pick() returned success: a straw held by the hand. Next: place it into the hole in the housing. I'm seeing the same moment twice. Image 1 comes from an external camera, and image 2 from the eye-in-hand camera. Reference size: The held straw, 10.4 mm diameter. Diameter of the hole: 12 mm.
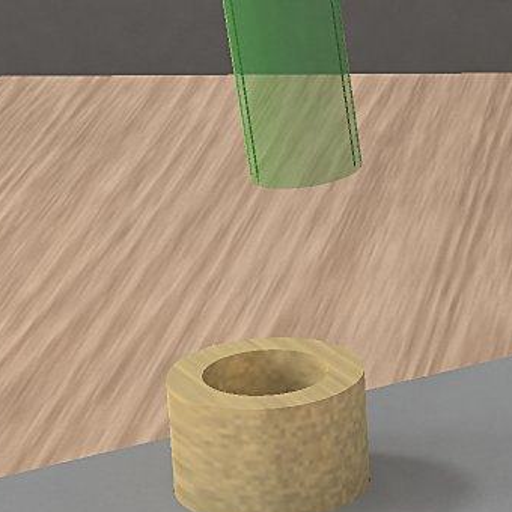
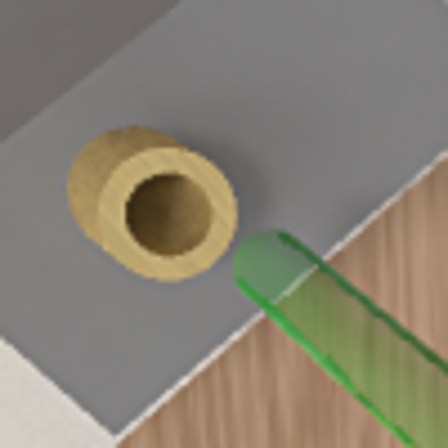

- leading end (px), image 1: (306, 171)
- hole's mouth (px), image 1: (265, 372)
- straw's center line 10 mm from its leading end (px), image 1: (290, 65)
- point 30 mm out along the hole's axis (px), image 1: (246, 65)
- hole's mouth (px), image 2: (169, 215)
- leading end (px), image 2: (271, 266)
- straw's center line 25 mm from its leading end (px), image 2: (343, 330)
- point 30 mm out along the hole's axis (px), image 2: (264, 283)
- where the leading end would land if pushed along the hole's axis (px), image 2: (208, 222)
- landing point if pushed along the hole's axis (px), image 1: (318, 378)
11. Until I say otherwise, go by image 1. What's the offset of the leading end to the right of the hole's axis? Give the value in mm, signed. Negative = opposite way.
4.9
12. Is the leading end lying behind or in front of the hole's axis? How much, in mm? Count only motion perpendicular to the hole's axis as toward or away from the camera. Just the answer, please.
2.5 mm in front
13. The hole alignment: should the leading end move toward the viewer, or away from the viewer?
away
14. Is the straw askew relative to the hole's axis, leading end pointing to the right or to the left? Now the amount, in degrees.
5 deg right
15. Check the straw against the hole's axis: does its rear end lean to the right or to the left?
left
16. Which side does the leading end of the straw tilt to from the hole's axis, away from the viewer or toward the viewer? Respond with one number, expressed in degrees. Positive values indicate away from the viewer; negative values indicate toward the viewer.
-1
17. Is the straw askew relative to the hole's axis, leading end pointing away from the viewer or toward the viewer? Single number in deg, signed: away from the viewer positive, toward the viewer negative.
-1
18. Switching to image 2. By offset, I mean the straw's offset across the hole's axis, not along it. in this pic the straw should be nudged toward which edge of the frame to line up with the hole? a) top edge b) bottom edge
a
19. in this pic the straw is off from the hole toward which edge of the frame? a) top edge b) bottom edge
b
